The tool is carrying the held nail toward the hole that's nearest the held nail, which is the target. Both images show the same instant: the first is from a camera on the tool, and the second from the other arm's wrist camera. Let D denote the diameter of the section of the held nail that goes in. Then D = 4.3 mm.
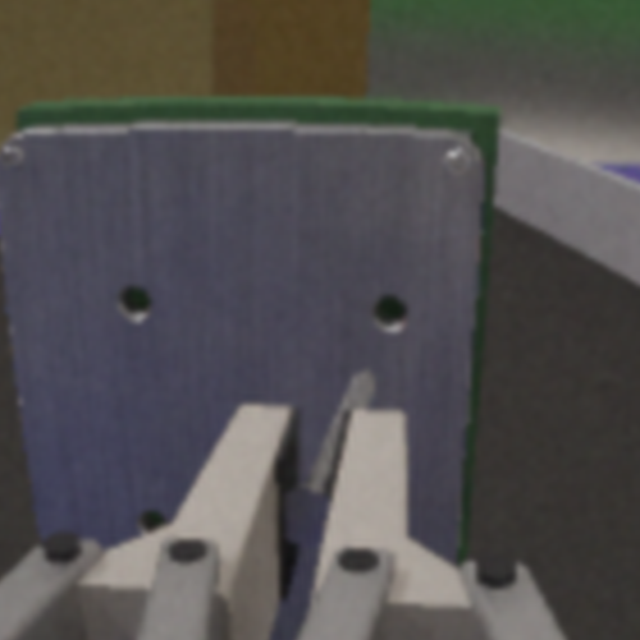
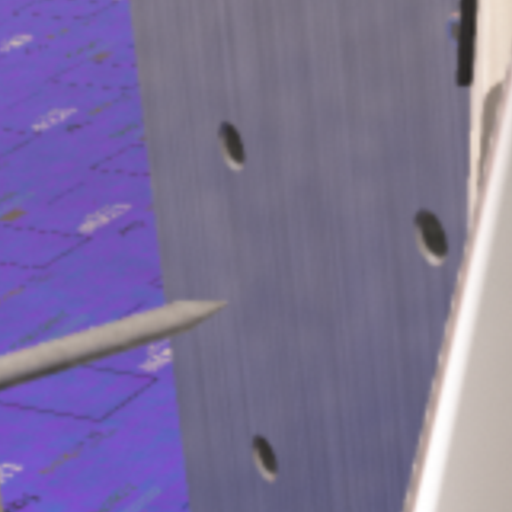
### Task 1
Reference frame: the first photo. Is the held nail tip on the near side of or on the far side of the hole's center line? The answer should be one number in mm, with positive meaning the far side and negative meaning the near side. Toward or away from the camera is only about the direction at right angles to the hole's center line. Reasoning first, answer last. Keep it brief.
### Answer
The first photo: tip at (369, 371), hole at (389, 312)
The second photo: tip at (225, 303), hole at (430, 237)
Let g be the gap along the axis, d the offset away from the first photo's camera, and s the offset to the right in the first photo
s ≈ -0.4 mm
In the first photo it looks 11.4 mm out along the axis: 0.34 g + 0.94 d = 11.4
In the second photo it looks 29.2 mm out along the axis: 0.86 g + 0.33 d - 0.39 s = 29.2
Solving: g = 33.8 mm, d = -0.1 mm
Answer: -0.1
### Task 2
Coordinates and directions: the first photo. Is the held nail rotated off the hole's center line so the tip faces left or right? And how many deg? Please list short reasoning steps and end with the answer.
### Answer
Tip at (369, 371)
50 mm back along its center line: (314, 501)
If it were straight, that would be at (328, 502)
The difference has a component of 13.2 px left
At about 6.94 px/mm, that's 13.2 / 6.94 = 1.9 mm
Its tail end leans asin(1.9 / 50) = 2° that way, so its tip points right
Answer: 2° right
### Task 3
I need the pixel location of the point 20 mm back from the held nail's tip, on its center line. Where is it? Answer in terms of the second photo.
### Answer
(90, 345)
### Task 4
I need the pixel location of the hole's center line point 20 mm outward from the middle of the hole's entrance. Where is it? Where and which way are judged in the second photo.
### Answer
(313, 276)
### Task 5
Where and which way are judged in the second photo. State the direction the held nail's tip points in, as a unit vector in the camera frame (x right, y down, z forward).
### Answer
[0.83, -0.22, 0.52]
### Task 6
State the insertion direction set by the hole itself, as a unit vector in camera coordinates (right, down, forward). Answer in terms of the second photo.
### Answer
[0.80, -0.22, 0.55]
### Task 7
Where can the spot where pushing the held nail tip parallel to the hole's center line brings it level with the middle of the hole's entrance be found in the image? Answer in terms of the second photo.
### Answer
(428, 235)
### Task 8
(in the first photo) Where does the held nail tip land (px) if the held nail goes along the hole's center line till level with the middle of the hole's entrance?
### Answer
(388, 312)
